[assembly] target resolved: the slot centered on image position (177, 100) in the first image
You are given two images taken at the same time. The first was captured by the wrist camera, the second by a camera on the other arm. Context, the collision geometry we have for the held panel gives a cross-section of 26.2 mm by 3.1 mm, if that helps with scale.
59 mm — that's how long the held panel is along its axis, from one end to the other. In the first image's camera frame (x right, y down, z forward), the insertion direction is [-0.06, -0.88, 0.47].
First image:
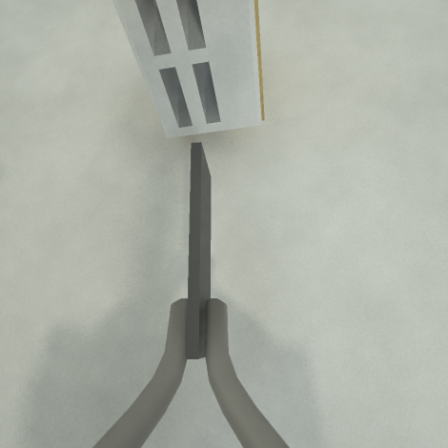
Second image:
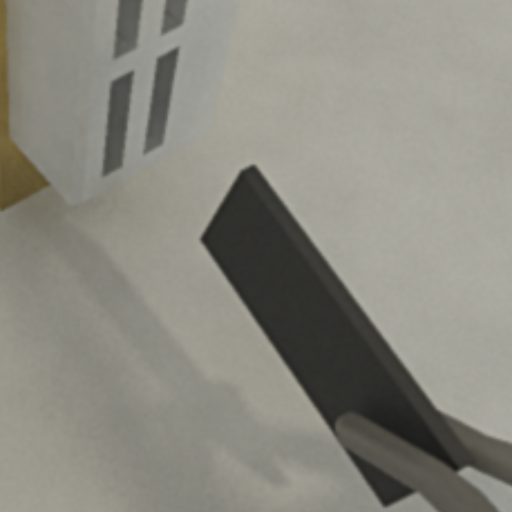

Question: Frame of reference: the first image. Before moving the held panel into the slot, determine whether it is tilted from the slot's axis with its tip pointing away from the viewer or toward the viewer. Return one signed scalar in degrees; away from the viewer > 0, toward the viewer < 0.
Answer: -10
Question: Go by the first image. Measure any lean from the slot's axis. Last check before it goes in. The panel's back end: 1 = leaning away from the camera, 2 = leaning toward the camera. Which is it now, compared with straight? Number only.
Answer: 1
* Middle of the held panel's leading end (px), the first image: [202, 161]
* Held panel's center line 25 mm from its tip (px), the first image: [201, 236]
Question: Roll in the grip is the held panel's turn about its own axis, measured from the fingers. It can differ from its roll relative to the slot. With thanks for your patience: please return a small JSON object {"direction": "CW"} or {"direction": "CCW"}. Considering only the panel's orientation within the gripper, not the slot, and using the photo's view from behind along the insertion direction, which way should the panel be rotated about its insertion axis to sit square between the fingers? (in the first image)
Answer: {"direction": "CW"}
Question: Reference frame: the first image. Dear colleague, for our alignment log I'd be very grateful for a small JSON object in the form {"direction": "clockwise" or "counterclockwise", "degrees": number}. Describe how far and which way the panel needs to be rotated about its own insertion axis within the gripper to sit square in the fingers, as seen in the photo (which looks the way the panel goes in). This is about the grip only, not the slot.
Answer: {"direction": "clockwise", "degrees": 5}
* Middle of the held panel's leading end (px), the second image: [224, 203]
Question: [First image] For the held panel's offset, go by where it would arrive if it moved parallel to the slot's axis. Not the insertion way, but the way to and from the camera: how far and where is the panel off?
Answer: 2 mm too far from the camera
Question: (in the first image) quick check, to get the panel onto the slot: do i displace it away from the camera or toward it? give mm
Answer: toward the camera, 2 mm
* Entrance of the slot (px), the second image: [117, 126]
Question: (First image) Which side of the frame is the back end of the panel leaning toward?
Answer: Left
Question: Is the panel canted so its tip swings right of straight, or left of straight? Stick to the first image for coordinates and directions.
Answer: Right
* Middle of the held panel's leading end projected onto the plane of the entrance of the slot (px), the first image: [198, 104]
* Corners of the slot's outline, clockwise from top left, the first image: [158, 69], [175, 66], [192, 125], [178, 127]
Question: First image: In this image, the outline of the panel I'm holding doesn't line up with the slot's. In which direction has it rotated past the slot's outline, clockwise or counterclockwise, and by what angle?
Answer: Clockwise, 2°.
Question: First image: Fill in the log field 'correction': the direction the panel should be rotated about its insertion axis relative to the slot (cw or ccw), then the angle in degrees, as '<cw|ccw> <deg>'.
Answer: ccw 2
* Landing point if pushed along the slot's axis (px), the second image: [143, 123]
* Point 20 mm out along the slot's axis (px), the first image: [178, 146]
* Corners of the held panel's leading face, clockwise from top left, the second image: [240, 169], [254, 163], [211, 232], [198, 238]
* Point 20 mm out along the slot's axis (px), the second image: [183, 193]
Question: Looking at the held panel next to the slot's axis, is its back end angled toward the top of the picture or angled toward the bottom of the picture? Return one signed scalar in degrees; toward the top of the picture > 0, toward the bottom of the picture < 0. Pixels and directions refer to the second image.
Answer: -9
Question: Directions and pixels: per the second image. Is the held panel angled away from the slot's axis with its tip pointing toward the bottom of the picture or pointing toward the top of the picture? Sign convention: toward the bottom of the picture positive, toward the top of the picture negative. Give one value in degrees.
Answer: -9
